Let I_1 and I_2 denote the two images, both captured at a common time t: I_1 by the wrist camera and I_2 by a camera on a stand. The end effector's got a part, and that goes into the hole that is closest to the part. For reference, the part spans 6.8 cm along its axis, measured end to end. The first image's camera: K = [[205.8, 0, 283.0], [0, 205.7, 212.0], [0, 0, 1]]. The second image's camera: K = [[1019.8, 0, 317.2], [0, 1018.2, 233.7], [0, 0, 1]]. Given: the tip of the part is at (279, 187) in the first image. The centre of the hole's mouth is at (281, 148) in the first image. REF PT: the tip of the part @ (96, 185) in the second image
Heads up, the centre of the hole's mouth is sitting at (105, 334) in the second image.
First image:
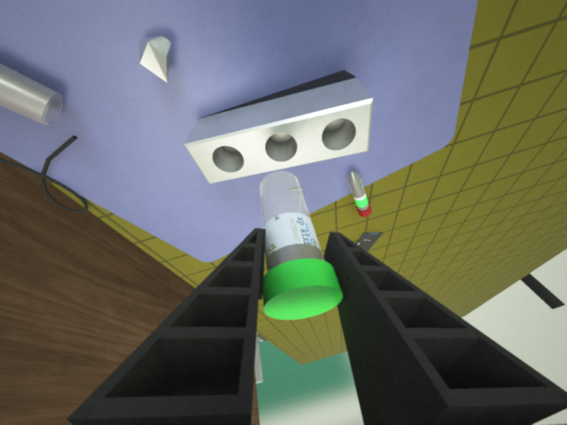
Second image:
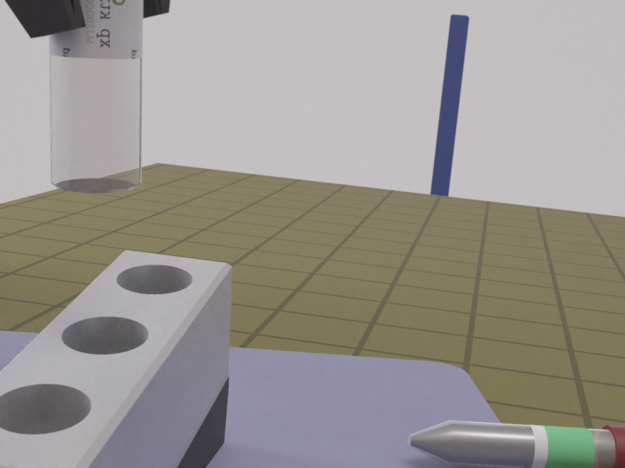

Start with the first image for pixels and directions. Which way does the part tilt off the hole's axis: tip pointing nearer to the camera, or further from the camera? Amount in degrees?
4° further

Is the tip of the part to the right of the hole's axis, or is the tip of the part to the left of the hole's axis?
Left

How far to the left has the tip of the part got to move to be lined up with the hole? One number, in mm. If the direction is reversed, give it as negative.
-2

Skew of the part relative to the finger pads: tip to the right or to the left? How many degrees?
6° left

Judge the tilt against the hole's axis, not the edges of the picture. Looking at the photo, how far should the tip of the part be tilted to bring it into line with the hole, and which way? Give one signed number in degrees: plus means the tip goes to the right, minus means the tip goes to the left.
7°

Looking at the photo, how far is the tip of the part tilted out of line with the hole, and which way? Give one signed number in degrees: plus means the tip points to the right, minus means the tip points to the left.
-7°
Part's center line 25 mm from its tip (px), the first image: (285, 217)
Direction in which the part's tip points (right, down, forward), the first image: [-0.14, -0.69, 0.71]
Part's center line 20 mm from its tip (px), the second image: (96, 108)
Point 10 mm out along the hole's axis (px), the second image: (105, 301)
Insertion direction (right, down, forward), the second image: [-0.06, 0.93, 0.35]
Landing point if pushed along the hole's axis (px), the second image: (98, 336)
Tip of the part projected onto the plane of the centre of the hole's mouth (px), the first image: (278, 147)
